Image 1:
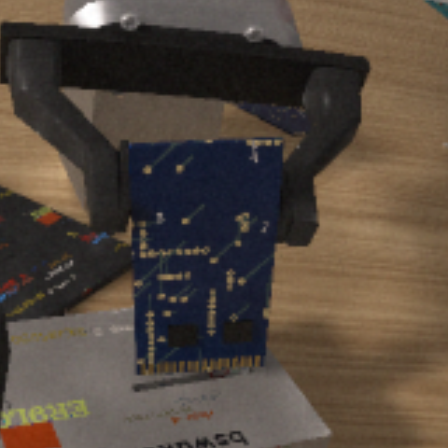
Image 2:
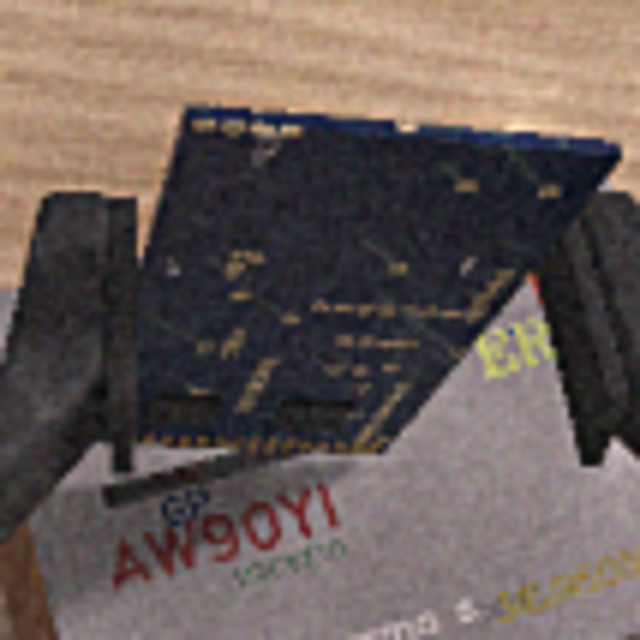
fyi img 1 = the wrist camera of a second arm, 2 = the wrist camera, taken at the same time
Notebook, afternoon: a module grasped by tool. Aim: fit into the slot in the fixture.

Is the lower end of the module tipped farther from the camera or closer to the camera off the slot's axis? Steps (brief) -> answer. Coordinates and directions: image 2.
If it were straight, the module would be seen about 18° from end-on
It's seen about 23° from end-on
Its top leans 23 - 18 = 5° farther from the camera, so its lower end points closer to the camera
Final answer: closer
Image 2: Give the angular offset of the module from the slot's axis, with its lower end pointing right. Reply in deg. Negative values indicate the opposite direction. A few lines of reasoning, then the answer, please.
Lower end at (240, 444)
50 mm back along its center line: (356, 237)
If it were straight, that would be at (273, 256)
The difference has a component of 78.3 px right
At about 12.18 px/mm, that's 78.3 / 12.18 = 6.4 mm
Its top leans asin(6.4 / 50) = 7° that way, so its lower end points left
Final answer: -7
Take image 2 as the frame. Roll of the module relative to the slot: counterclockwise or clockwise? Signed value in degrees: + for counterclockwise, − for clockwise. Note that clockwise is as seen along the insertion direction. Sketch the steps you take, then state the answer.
Across its lower end, its midline runs from (94, 437) to (382, 448)
Matched to the slot, that would run from (99, 476) to (374, 412)
So it's rolled about 16° clockwise
Final answer: -16
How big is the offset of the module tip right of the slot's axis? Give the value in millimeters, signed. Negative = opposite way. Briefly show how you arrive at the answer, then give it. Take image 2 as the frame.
Lower end at (240, 444), slot at (247, 459)
Gap along the axis ≈ 3.8 mm
Pushed straight in, it lands at (239, 453)
Its miss has a component of 9.4 px left
Scale that way ≈ 8.52 px/mm
Offset = 9.4 / 8.52 = 1.1 mm
Final answer: -1.1
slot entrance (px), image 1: (194, 378)
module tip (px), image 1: (200, 369)
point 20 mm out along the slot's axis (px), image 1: (206, 318)
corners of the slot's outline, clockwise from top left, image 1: (130, 385), (249, 365), (254, 372), (134, 392)
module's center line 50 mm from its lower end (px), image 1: (205, 205)
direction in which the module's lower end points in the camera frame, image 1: [0.02, 0.79, 0.62]
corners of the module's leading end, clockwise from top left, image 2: (94, 431), (381, 442), (382, 455), (93, 444)
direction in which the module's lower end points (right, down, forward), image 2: [-0.14, 0.50, 0.85]
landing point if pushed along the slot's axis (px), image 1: (198, 380)
